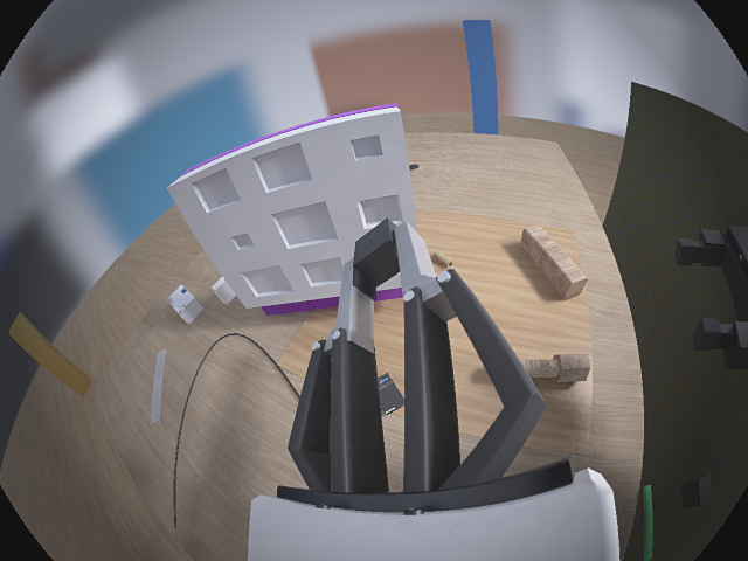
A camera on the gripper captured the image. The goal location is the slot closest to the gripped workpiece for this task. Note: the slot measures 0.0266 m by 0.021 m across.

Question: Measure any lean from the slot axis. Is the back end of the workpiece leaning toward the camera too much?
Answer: Yes
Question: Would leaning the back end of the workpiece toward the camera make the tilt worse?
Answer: Yes
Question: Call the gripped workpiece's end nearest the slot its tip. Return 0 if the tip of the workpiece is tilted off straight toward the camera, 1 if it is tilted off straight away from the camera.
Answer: 1
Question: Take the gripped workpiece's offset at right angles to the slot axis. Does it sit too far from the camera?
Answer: No.
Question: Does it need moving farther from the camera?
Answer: Yes.
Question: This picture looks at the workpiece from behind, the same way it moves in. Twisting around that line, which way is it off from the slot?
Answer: Counterclockwise.
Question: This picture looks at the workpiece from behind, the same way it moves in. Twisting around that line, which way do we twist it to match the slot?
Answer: Clockwise.
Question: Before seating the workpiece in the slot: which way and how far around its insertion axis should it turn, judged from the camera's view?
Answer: clockwise 30°
